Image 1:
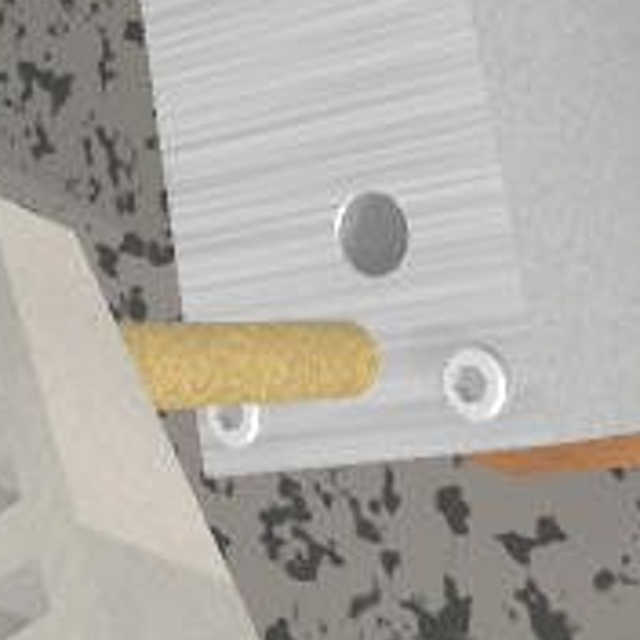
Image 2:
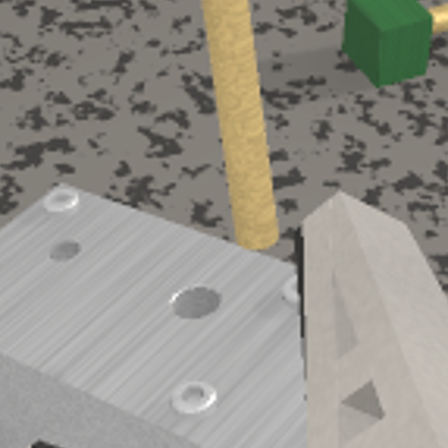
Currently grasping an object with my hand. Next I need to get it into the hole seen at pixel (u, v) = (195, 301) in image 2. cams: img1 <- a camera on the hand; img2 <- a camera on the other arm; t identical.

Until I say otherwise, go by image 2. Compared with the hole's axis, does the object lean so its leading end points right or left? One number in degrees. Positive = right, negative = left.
-1.1
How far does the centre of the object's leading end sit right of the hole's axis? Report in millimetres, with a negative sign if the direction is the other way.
10.5
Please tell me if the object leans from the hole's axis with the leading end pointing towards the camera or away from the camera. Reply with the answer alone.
towards
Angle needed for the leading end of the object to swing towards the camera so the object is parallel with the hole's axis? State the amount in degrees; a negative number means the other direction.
-2.4
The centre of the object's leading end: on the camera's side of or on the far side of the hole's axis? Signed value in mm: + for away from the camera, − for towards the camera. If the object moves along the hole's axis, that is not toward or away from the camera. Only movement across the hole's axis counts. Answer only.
-4.5
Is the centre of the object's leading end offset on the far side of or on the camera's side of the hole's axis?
camera's side
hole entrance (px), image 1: (371, 234)
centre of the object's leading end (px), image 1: (348, 358)
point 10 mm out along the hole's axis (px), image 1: (305, 234)
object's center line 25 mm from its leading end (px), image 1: (165, 366)
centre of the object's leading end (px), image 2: (257, 239)
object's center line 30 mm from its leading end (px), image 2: (232, 54)
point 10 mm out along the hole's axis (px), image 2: (185, 247)
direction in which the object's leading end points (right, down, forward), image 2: [0.12, 0.91, 0.40]
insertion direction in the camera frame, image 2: [0.13, 0.89, 0.44]
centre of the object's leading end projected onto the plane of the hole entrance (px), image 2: (268, 307)
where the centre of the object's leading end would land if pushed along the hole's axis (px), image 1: (430, 351)
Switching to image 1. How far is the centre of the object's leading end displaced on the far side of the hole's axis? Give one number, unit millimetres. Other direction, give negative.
-5.1
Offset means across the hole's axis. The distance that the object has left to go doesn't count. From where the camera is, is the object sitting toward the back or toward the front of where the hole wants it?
front
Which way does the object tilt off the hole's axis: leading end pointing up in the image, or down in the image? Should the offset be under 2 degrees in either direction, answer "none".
none
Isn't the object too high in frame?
No
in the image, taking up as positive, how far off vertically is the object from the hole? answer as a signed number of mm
-10.3 mm
